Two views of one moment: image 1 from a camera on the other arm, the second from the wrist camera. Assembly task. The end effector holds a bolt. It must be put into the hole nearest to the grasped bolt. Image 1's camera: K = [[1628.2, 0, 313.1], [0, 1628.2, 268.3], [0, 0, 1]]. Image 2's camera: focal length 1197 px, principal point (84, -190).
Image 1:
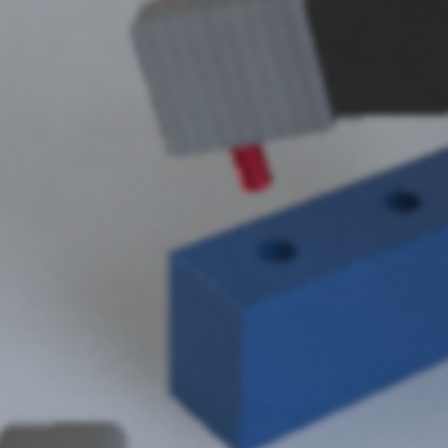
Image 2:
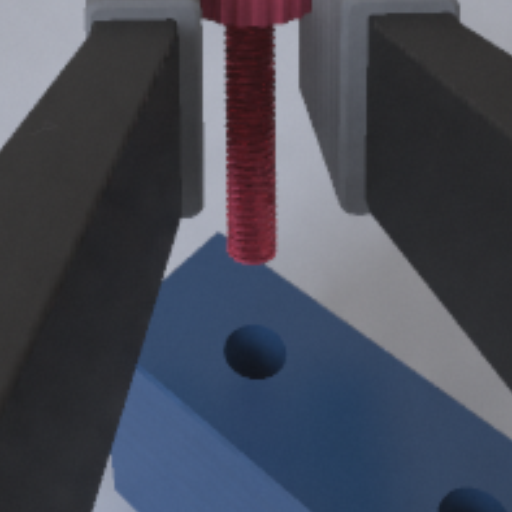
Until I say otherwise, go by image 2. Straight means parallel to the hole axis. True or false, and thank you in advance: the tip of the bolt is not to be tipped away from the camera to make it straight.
False
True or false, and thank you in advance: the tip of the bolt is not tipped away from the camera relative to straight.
True
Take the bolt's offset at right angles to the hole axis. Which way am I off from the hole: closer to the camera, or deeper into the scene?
Deeper into the scene.
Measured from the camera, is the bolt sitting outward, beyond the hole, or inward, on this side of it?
Outward
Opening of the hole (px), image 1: (276, 251)
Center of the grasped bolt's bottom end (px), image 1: (258, 185)
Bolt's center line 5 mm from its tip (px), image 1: (248, 155)
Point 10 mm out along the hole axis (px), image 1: (278, 193)
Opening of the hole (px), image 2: (255, 351)
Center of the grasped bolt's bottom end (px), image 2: (251, 252)
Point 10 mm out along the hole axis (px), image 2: (254, 284)
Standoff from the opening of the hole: 11.1 mm
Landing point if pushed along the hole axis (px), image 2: (252, 326)
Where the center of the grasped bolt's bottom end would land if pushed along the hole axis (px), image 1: (256, 249)
